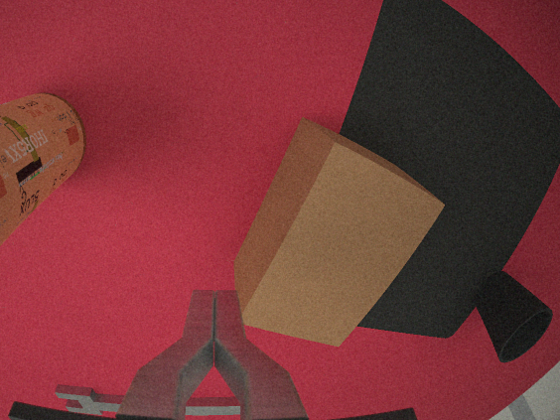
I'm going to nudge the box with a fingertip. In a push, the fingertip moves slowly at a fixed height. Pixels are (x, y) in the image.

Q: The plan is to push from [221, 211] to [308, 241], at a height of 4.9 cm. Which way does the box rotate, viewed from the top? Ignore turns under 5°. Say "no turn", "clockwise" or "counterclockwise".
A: no turn
